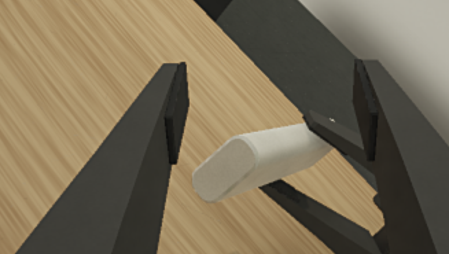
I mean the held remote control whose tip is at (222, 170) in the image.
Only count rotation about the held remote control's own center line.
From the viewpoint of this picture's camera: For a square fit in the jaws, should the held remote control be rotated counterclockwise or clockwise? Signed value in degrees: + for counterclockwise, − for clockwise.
6
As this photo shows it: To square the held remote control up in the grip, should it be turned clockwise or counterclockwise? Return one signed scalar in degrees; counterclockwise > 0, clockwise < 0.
6
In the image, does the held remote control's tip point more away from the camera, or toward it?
Toward
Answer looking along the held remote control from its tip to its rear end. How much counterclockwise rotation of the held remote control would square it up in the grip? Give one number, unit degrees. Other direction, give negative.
6
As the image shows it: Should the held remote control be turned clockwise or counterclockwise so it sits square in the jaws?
Counterclockwise
